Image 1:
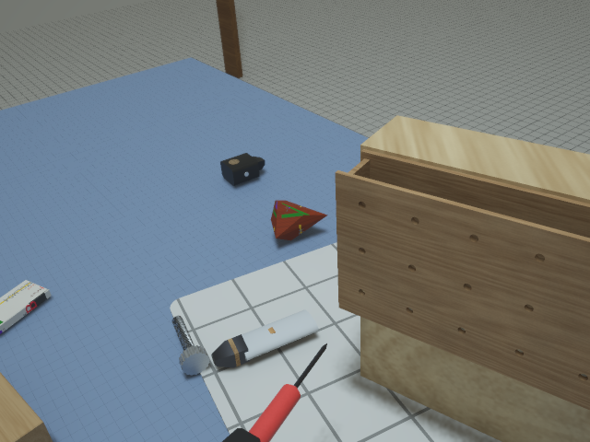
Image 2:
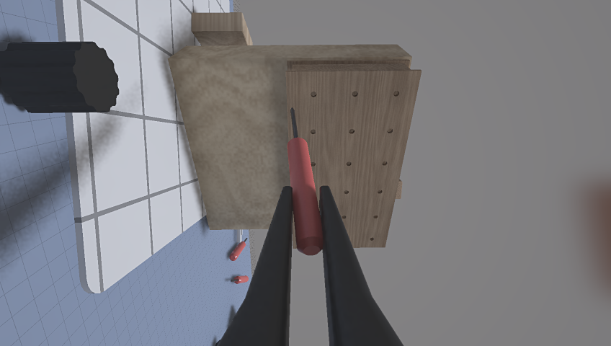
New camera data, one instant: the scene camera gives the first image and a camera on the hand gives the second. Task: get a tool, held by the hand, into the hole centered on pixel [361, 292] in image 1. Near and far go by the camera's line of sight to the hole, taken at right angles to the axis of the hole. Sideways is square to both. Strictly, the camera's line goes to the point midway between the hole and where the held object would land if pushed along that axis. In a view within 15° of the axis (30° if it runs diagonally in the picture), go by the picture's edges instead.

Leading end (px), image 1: [327, 343]
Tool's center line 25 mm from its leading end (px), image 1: [303, 375]
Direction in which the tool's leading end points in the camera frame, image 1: [0.48, -0.44, 0.76]
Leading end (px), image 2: [291, 107]
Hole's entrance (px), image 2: [313, 94]
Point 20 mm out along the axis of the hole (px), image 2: [314, 106]
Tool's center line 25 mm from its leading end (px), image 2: [295, 132]
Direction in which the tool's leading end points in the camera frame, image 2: [-0.10, -0.65, 0.75]
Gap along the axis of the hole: 0.0291 m
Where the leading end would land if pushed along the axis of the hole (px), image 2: [293, 89]
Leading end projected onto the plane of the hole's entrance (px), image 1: [356, 309]

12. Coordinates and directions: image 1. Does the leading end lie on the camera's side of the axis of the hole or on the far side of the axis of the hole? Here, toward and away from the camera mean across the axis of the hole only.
Far side

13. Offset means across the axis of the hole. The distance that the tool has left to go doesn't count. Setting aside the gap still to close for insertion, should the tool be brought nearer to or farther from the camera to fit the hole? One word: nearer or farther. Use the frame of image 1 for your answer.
nearer

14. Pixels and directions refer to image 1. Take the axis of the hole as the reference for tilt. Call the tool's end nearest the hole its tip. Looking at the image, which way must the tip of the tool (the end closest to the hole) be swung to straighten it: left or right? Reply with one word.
right

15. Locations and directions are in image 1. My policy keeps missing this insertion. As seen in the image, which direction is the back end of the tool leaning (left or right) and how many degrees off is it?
Right, 3 degrees

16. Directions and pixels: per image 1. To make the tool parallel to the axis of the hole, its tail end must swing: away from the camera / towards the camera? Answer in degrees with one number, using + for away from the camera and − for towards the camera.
8

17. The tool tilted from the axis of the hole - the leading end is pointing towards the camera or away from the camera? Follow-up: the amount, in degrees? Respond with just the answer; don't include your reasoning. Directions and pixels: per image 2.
6° towards

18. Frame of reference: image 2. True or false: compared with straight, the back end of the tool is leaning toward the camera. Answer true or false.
false
